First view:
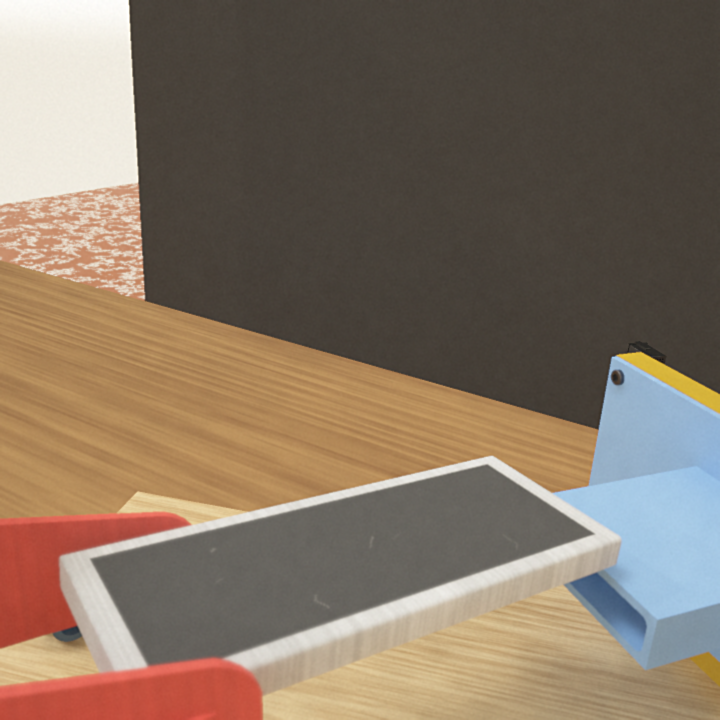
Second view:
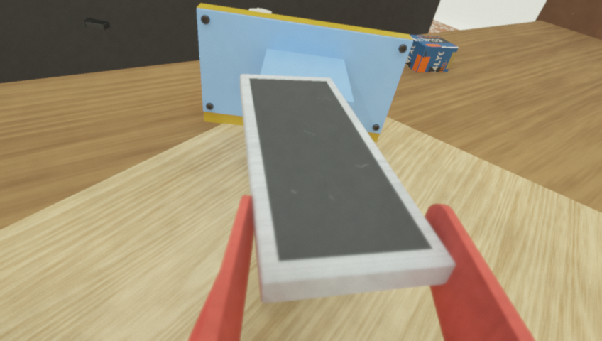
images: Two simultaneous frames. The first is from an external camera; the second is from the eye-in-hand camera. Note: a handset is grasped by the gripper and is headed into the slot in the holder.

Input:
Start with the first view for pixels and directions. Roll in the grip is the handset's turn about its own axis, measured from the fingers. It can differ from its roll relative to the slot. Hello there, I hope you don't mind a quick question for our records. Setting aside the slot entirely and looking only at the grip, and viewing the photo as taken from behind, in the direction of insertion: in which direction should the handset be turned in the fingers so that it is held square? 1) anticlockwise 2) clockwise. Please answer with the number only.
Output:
1
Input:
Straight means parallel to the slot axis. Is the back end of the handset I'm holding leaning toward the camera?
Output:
Yes.
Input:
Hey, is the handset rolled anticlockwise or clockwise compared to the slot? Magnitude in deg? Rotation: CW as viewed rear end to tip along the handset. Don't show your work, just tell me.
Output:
Anticlockwise, 1°
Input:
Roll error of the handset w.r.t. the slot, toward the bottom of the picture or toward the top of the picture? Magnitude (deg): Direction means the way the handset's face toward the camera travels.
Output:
Up, 1°
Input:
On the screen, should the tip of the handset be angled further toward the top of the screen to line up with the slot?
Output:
No
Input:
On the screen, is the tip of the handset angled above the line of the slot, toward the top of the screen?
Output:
Yes
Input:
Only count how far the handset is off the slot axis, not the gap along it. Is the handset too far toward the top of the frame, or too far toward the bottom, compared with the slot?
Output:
Too far toward the top
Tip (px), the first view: [548, 506]
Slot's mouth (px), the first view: [580, 575]
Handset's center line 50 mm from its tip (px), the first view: [395, 551]
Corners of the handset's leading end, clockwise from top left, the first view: [491, 454], [623, 537], [616, 566], [486, 479]
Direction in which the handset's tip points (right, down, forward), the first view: [0.84, -0.11, 0.54]
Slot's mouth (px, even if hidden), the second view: [303, 107]
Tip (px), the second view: [286, 83]
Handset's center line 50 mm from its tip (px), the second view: [305, 132]
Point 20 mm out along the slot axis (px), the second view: [303, 126]
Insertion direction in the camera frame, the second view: [0.02, -0.65, 0.76]
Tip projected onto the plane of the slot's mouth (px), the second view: [286, 79]
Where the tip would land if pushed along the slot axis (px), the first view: [564, 503]
